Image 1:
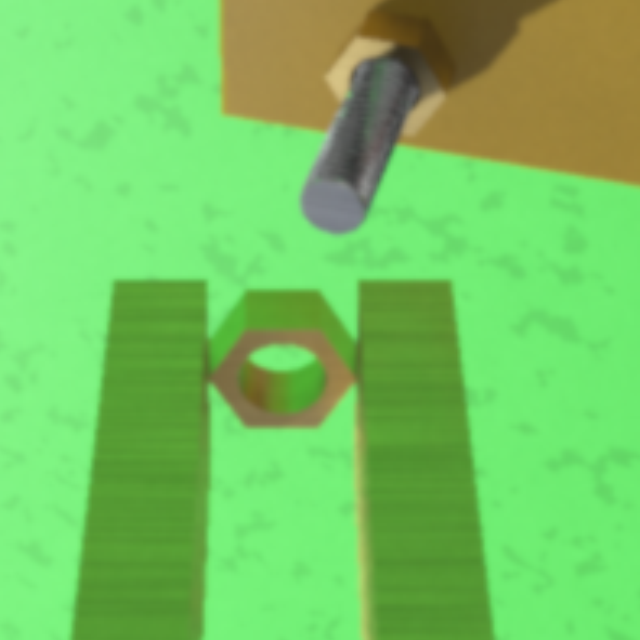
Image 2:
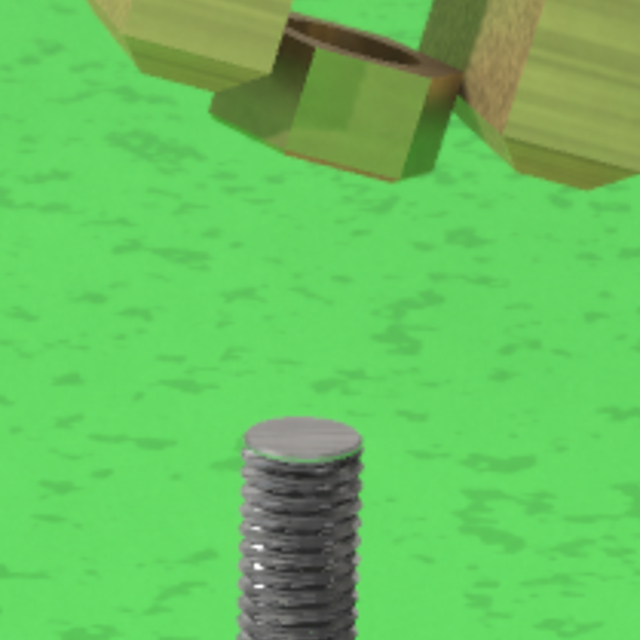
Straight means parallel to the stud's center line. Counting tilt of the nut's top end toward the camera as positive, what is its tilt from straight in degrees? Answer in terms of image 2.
-6°

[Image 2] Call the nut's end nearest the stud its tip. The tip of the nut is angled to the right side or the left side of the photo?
It is angled to the left side.

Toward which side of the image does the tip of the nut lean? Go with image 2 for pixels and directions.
Left

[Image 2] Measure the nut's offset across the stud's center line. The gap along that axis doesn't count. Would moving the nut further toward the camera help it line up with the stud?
No
